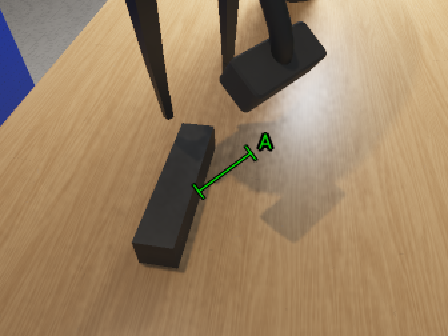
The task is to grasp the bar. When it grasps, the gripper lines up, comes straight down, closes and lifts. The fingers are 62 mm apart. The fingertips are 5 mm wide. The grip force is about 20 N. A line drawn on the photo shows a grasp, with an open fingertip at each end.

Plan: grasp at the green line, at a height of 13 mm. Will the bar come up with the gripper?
No.
